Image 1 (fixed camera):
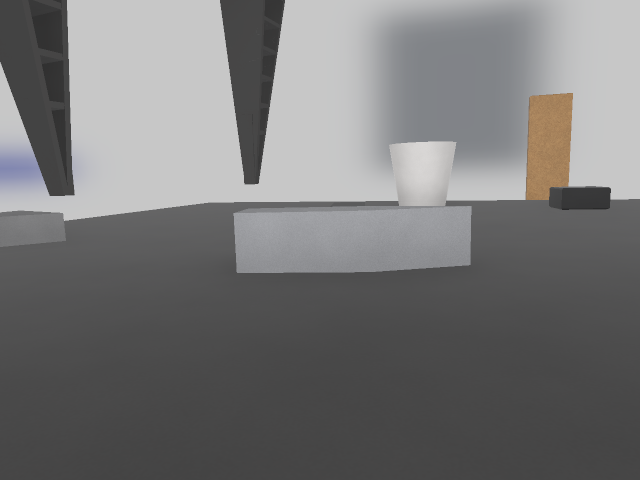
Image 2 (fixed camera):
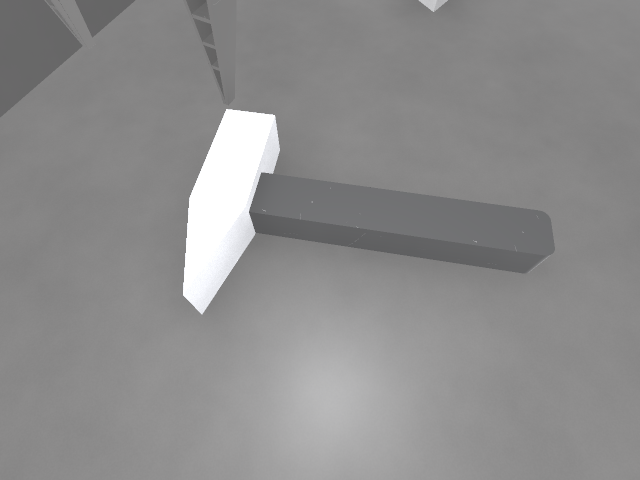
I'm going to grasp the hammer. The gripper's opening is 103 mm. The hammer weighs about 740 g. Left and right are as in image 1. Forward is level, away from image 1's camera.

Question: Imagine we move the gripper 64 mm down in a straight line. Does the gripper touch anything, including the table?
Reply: Yes.
